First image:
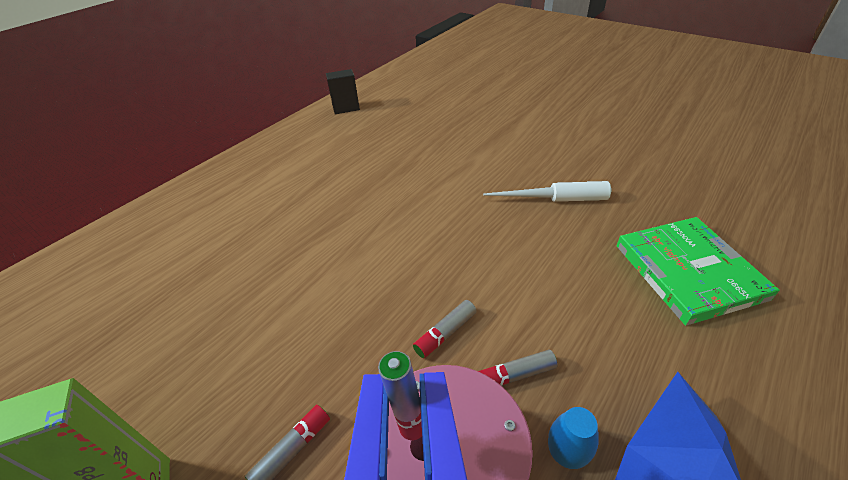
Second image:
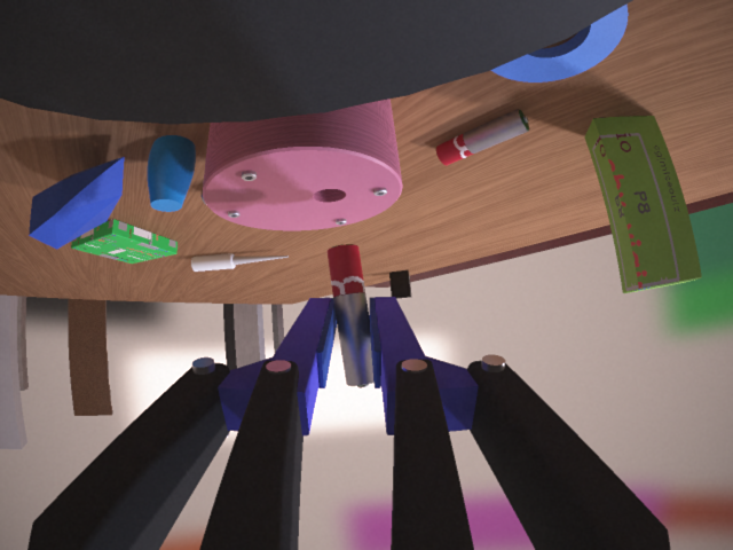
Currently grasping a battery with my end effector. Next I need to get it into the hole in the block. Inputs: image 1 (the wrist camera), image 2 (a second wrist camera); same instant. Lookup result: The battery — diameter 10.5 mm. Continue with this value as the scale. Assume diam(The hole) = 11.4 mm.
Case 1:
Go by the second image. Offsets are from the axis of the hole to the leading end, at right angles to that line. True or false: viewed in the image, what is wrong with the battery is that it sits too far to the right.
True
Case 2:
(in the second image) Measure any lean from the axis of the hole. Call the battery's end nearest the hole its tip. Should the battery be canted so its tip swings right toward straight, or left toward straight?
Right
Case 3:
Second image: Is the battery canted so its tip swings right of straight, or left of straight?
Left
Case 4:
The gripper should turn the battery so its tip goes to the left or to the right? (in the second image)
So the tip goes to the right.
